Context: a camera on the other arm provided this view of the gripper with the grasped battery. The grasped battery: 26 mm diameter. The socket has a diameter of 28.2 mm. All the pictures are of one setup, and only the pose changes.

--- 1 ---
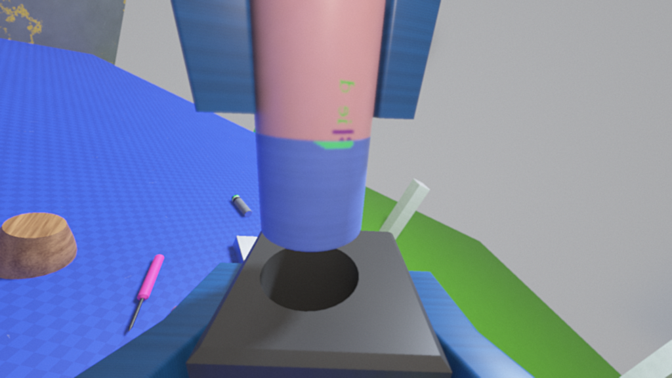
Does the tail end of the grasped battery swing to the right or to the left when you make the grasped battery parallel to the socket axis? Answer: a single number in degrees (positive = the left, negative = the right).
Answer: 0.0
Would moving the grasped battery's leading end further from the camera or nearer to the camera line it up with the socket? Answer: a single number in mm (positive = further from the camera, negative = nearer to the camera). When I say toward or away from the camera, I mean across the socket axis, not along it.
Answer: 0
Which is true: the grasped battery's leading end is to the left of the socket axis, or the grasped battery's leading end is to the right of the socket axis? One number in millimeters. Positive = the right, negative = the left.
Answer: 0
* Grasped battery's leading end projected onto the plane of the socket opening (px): [310, 271]
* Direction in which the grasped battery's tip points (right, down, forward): [-0.06, 0.93, 0.35]
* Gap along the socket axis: 16 mm

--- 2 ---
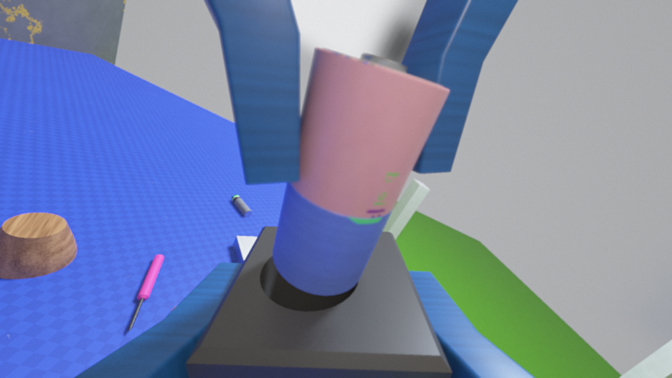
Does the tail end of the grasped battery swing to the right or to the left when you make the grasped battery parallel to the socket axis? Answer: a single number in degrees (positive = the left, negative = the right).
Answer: 12.0
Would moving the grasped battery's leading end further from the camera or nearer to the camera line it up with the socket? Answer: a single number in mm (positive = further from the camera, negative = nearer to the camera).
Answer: -1
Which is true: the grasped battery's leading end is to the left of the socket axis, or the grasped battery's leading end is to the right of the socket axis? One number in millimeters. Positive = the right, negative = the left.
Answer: 2
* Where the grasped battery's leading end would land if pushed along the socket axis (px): [318, 269]
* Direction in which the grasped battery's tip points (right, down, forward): [-0.27, 0.84, 0.47]
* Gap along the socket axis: 5 mm

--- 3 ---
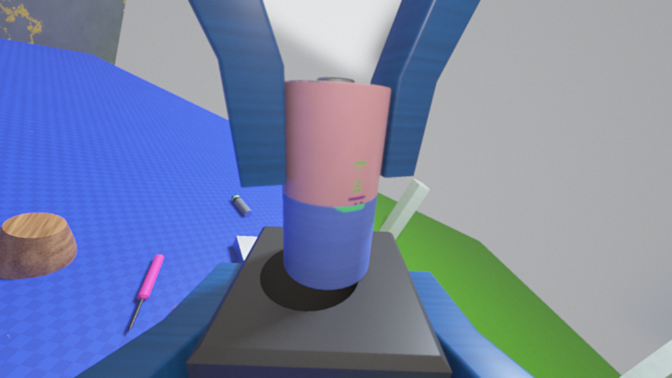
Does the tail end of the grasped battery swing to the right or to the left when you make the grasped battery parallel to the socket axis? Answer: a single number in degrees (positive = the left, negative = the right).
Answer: 0.0
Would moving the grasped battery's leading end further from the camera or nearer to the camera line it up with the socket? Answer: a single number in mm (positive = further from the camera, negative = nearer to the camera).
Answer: -5
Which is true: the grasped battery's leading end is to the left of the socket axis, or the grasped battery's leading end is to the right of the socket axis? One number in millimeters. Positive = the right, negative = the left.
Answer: 5
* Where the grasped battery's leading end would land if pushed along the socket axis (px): [326, 259]
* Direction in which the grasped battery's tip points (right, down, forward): [-0.06, 0.93, 0.35]
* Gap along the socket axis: 0 mm

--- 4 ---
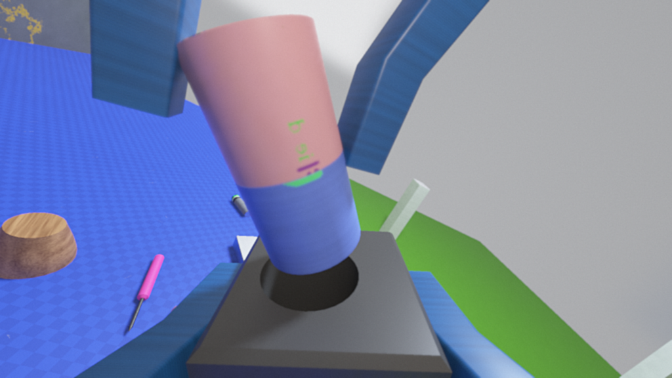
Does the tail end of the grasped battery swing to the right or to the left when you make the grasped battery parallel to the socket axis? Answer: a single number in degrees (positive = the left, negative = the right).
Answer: -16.4
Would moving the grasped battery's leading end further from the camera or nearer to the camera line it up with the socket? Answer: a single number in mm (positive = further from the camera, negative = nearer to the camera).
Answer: -2
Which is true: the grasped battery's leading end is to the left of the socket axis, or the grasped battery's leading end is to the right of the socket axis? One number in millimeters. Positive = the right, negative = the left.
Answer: 1
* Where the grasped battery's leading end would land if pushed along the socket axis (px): [314, 267]
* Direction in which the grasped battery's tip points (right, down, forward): [0.22, 0.87, 0.45]
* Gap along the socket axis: 10 mm

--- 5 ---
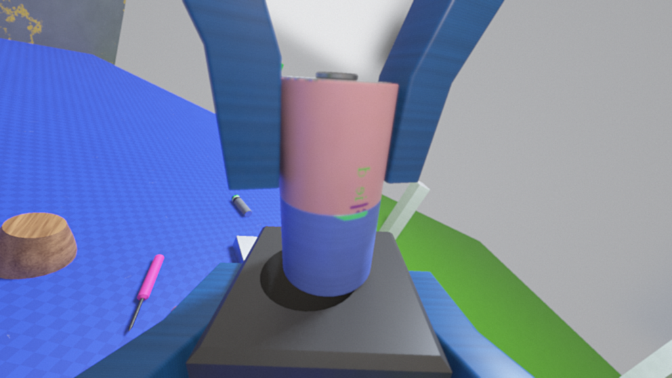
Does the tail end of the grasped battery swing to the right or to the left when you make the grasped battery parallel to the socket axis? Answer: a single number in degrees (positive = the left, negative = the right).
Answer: -0.3
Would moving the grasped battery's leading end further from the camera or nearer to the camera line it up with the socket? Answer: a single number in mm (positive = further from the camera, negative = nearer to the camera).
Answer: -3
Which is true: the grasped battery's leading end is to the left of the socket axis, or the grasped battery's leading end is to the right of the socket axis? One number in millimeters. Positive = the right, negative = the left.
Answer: 5
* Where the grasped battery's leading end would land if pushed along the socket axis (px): [326, 264]
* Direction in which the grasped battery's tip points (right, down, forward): [-0.06, 0.91, 0.42]
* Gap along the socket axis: 1 mm

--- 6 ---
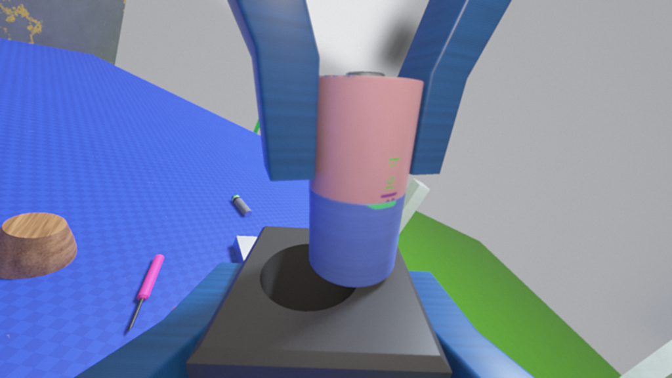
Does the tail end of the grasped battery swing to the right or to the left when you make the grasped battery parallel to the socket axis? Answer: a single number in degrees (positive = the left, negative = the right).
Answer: -1.0
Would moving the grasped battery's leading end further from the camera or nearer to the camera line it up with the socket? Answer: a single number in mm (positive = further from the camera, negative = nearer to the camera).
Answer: -6
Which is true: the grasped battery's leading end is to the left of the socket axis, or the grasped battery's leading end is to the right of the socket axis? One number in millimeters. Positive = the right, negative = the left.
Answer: 12
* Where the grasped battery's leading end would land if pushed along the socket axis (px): [350, 261]
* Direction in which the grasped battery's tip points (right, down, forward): [-0.04, 0.93, 0.37]
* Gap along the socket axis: 2 mm

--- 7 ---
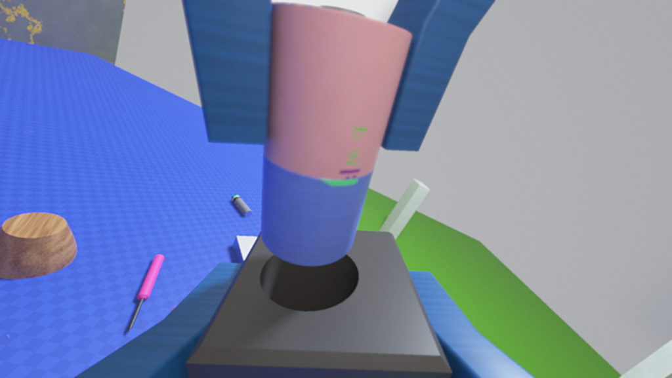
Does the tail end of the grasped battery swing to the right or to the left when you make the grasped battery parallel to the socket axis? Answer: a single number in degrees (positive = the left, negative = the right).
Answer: 6.1
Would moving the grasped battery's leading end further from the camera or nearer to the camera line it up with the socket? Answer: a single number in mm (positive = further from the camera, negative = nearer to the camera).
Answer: -3
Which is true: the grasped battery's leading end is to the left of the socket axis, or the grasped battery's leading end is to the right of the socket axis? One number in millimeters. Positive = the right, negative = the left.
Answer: -1
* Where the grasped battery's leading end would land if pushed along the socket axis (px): [307, 264]
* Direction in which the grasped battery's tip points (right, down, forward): [-0.18, 0.85, 0.49]
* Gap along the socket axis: 11 mm

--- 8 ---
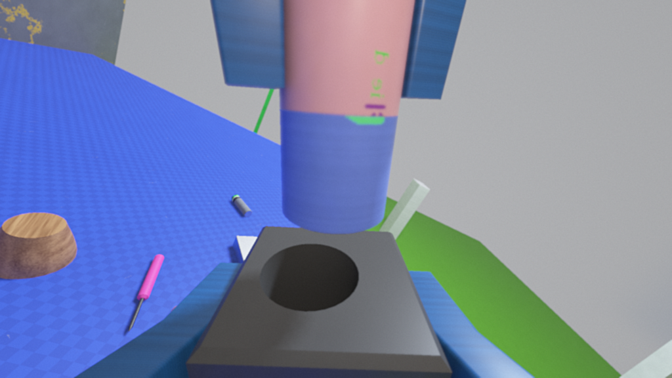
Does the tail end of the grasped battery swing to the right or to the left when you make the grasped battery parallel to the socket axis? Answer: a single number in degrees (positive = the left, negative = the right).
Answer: 0.0
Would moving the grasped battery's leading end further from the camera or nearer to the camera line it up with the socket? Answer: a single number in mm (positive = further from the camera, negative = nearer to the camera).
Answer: 0
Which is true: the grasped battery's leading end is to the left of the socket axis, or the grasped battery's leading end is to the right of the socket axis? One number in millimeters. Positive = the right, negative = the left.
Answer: 5
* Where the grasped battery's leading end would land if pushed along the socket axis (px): [329, 272]
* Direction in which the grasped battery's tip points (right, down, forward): [-0.06, 0.93, 0.35]
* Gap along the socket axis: 20 mm
